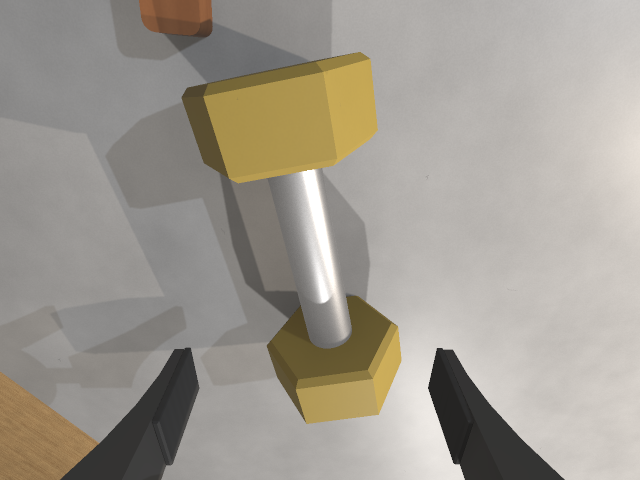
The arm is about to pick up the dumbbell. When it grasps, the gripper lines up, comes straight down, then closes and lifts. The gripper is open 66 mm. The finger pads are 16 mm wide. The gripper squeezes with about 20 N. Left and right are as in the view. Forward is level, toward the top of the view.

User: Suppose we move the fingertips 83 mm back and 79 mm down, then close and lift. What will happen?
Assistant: A finger hits the dumbbell on the way in.

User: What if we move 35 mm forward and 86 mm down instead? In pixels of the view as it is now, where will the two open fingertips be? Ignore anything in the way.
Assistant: [241, 161] and [387, 162]

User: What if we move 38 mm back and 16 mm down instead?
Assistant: [226, 405] and [403, 405]

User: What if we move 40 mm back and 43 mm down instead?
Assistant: [240, 356] and [389, 356]

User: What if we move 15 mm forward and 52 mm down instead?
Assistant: [230, 233] and [398, 234]

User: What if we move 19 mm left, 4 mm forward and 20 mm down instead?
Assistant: [152, 309] and [356, 310]

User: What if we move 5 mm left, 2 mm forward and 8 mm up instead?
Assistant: [166, 386] and [423, 386]

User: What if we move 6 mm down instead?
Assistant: [202, 350] and [425, 350]

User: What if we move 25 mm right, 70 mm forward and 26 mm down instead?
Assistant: [281, 87] and [540, 90]
